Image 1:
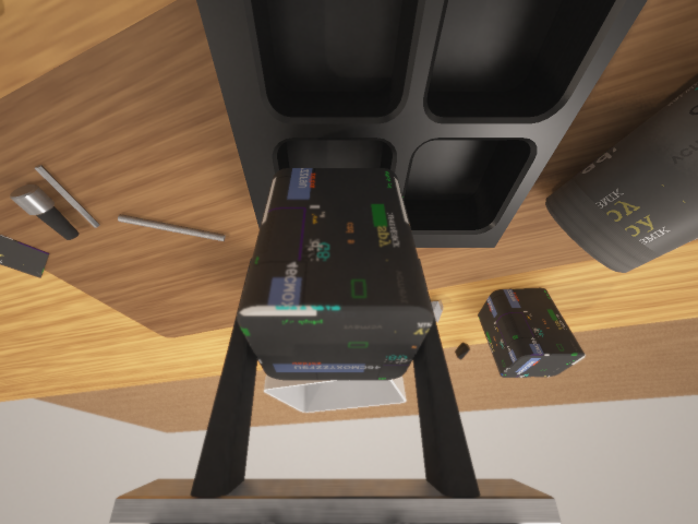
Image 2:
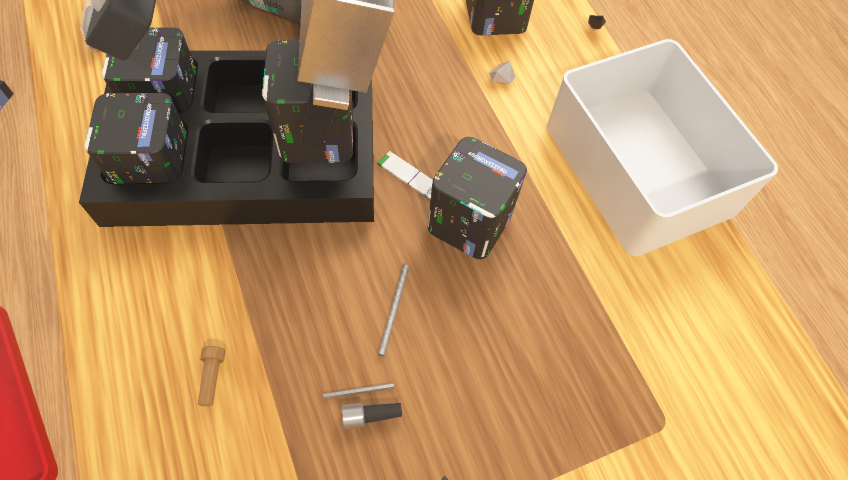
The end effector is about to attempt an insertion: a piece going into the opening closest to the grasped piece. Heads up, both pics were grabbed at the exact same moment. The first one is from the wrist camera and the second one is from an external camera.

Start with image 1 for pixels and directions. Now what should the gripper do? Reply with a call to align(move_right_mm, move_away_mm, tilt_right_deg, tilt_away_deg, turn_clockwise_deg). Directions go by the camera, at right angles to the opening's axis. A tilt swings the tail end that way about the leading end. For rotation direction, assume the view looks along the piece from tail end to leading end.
align(-0.2, 0.1, 0, 0, 0)
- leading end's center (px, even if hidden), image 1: (335, 218)
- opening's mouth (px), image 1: (334, 193)
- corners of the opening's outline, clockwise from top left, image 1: (273, 142), (396, 142), (380, 232), (288, 232)
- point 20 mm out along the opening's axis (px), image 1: (334, 218)
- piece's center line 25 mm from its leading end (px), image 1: (335, 256)
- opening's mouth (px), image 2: (319, 149)
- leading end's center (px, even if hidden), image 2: (316, 133)
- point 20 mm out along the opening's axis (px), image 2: (316, 133)
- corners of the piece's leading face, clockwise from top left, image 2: (283, 105), (351, 105), (351, 161), (279, 162)
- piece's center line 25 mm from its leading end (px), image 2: (313, 111)
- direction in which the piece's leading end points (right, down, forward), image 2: [-0.05, 0.46, 0.89]
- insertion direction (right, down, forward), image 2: [-0.05, 0.46, 0.89]
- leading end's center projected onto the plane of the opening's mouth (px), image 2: (319, 148)
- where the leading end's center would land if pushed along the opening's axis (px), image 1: (335, 193)
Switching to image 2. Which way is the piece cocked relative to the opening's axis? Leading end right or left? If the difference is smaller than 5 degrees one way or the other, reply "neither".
neither
